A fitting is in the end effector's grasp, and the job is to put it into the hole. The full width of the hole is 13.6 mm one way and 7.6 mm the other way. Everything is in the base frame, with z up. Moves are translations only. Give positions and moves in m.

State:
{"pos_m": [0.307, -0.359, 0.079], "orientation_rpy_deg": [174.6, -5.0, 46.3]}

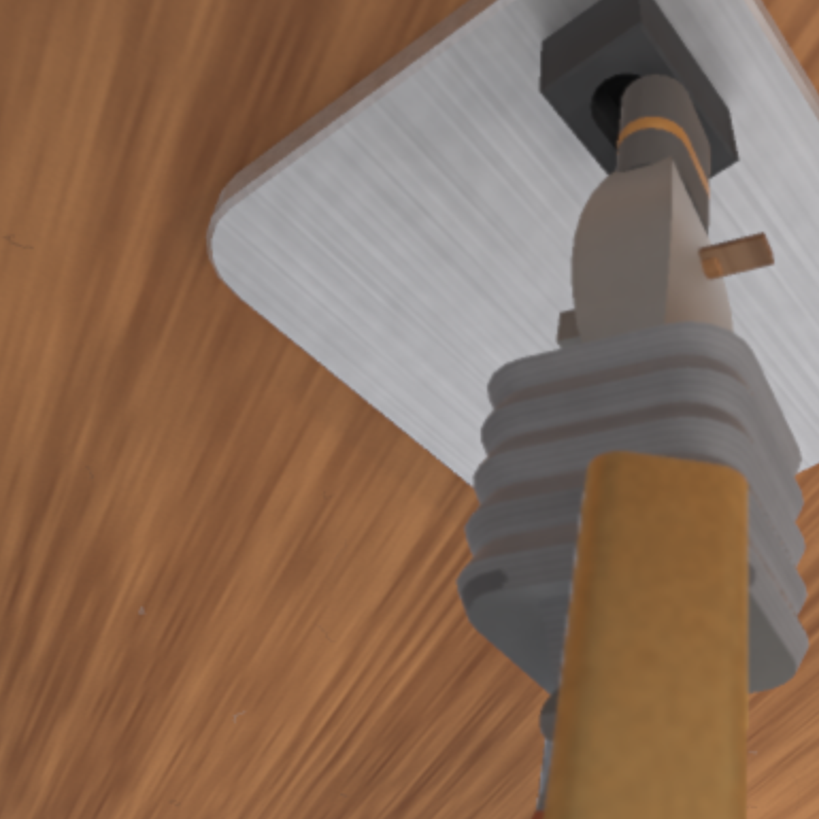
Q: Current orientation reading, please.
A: [174.6, -5.0, 46.3]
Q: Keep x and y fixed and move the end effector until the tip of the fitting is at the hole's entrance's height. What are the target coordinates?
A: [0.307, -0.359, 0.078]
